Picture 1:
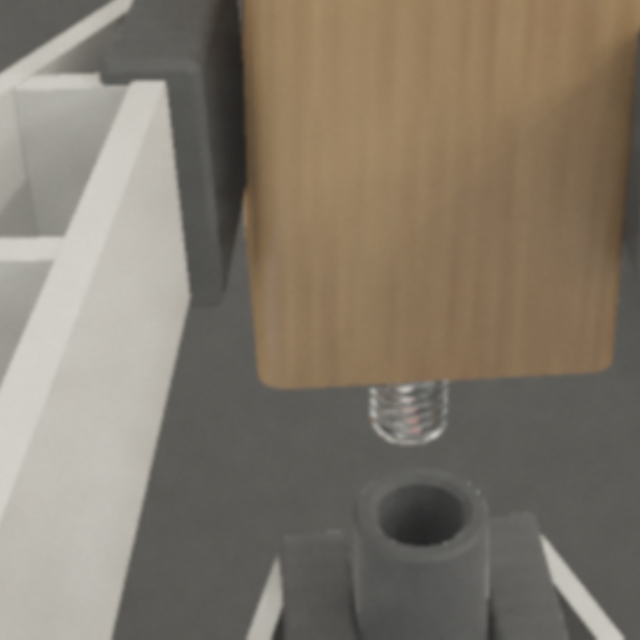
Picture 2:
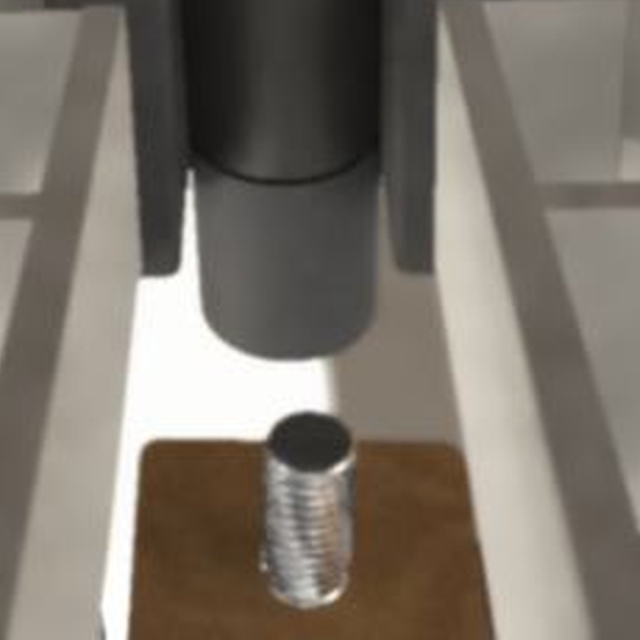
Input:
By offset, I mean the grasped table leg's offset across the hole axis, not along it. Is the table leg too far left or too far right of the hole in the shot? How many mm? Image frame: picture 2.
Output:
Right, 1 mm
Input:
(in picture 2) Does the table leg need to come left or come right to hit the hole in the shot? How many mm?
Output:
Left, 1 mm
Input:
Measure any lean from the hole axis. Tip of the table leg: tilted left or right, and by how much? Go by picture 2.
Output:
Right by 2°
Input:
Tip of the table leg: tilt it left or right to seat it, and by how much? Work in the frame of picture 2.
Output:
Left by 2°
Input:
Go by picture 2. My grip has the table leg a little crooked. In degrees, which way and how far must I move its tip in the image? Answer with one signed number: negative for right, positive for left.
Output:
2°
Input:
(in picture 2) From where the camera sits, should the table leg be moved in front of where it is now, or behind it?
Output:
behind
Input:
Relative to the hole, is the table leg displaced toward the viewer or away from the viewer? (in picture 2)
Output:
Toward the viewer
